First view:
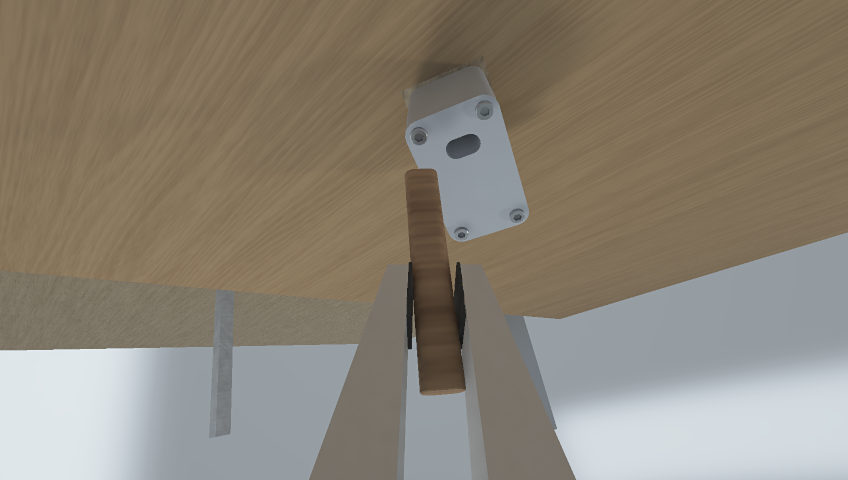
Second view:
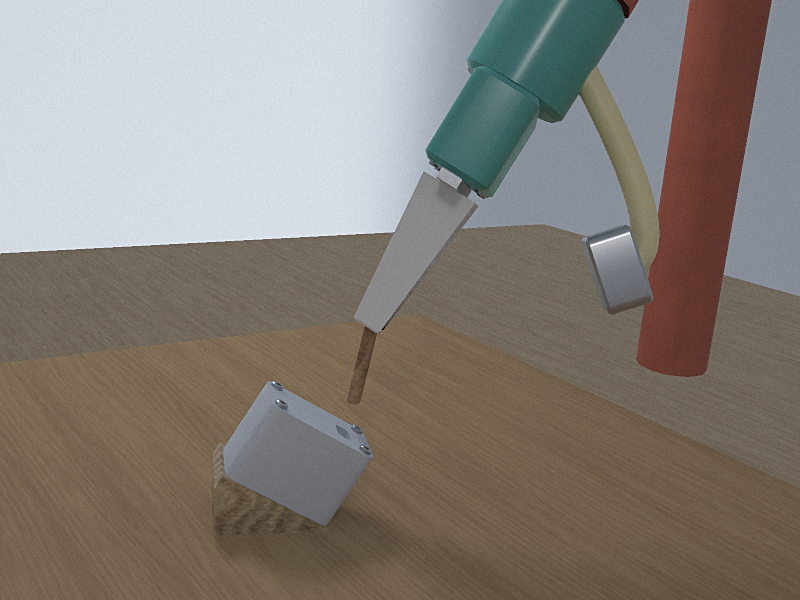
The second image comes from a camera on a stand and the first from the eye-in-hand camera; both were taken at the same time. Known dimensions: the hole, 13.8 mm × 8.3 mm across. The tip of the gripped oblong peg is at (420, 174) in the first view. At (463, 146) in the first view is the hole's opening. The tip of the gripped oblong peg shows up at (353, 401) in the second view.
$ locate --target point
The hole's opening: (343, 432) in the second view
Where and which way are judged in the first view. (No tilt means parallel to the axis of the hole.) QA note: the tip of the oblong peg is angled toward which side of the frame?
Left

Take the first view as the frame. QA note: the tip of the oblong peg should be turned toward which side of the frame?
Right

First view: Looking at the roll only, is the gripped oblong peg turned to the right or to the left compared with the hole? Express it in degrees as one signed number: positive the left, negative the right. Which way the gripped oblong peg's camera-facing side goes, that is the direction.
-22

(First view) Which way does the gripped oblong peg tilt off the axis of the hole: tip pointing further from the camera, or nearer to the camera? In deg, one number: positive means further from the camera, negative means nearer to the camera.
-20

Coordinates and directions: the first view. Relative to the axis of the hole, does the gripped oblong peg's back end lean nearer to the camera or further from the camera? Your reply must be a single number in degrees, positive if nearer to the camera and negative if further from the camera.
-20

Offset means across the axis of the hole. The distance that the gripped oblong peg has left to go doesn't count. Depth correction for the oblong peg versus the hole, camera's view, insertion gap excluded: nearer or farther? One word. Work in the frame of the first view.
nearer

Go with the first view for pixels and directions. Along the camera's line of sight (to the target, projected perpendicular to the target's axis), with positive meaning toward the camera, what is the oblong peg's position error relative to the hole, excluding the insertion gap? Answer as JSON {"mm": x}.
{"mm": -4}

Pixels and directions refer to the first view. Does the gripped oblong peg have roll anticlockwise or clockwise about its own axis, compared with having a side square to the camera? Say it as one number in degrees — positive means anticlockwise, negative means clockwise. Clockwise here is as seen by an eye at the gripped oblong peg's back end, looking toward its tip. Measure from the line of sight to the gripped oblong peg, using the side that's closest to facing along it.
-4

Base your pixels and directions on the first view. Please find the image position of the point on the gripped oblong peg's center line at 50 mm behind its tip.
(433, 299)

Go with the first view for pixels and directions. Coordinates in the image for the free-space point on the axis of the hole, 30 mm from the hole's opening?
(470, 185)

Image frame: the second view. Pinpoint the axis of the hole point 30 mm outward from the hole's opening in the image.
(375, 384)

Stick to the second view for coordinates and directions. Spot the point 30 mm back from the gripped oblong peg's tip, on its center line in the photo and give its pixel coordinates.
(366, 347)

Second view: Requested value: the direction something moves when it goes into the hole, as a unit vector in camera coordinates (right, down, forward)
[-0.55, 0.83, 0.11]

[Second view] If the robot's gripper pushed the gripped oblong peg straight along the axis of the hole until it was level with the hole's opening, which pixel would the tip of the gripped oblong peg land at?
(340, 420)

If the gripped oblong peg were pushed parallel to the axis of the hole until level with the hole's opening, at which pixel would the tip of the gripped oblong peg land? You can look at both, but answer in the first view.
(421, 159)
